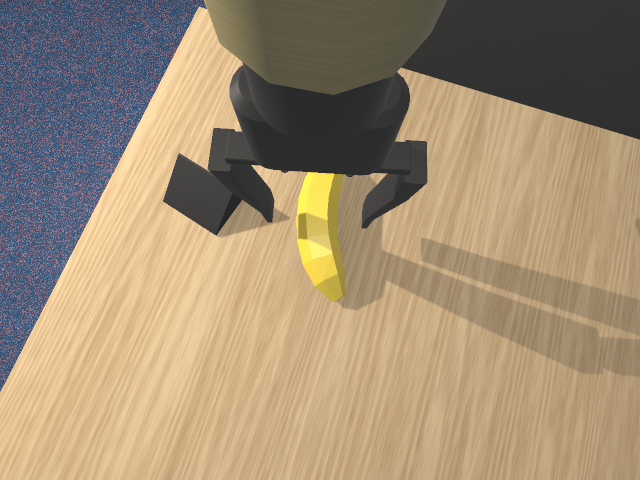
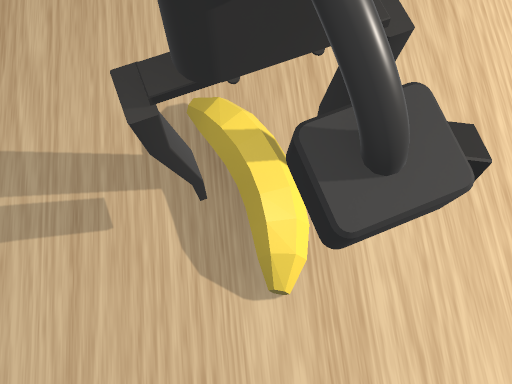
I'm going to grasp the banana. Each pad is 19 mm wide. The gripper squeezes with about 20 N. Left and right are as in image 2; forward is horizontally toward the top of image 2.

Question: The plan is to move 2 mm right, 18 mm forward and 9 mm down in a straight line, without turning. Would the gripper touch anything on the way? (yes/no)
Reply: no
